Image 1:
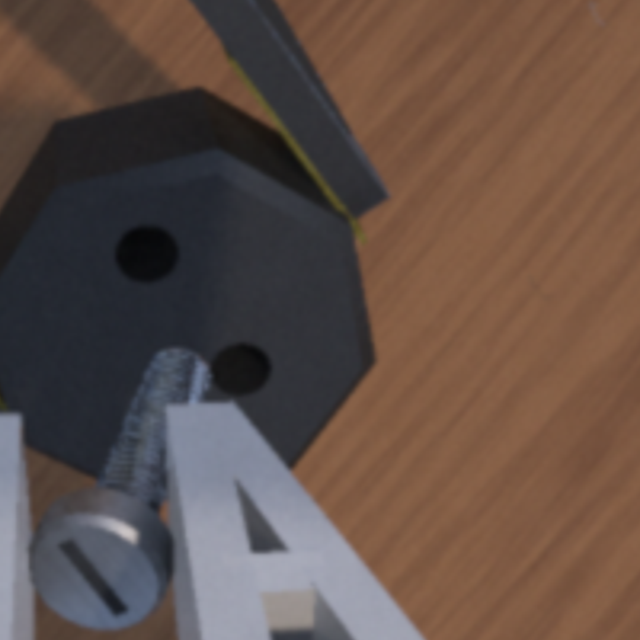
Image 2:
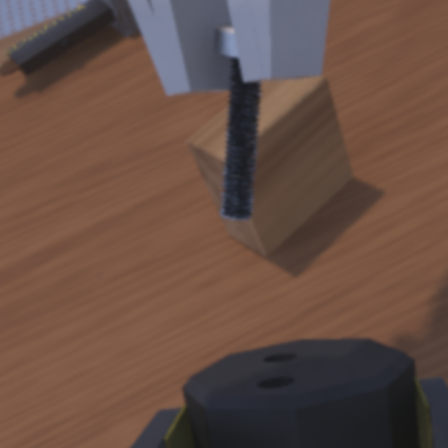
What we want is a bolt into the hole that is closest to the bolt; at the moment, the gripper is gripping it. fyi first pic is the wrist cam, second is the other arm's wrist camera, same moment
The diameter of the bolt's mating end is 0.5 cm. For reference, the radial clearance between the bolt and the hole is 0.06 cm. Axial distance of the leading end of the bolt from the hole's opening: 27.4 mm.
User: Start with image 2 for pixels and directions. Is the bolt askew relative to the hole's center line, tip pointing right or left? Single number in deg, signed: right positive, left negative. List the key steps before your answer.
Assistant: Tip at (236, 216)
10 mm back along its center line: (240, 149)
If it were straight, that would be at (226, 148)
The difference has a component of 14.5 px right
At about 6.74 px/mm, that's 14.5 / 6.74 = 2.2 mm
Its tail end leans asin(2.2 / 10) = 13° that way, so its tip points left
Final answer: -13
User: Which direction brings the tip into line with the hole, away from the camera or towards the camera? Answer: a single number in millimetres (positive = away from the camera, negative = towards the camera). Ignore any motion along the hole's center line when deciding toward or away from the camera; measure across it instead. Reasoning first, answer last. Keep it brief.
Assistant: Image 2: tip at (236, 216), hole at (275, 382)
Image 1: tip at (179, 374), hole at (147, 254)
Let g be the gap along the axis, d the offset away from image 2's camera, and s the offset to the right in image 2
s ≈ -2.4 mm
In image 2 it looks 26.0 mm out along the axis: 0.96 g + 0.27 d = 26.0
In image 1 it looks 9.7 mm out along the axis: 0.43 g + 0.74 d + 0.51 s = 9.7
Solving: g = 27.4 mm, d = -1.2 mm
Final answer: +1.2
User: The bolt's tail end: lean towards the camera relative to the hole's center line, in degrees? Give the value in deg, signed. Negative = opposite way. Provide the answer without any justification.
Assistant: +11
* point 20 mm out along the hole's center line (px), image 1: (160, 356)
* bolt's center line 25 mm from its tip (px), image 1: (100, 563)
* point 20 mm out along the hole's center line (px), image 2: (258, 261)
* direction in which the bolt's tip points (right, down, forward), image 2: [-0.12, 0.89, 0.45]
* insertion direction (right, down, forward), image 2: [0.12, 0.95, 0.30]
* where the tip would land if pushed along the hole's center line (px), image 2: (261, 386)
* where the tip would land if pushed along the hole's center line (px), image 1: (157, 230)
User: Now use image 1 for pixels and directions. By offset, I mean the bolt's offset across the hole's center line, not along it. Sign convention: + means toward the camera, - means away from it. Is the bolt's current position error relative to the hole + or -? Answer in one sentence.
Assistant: The error is +.
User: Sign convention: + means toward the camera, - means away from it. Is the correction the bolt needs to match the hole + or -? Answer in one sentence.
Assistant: The correction is -.
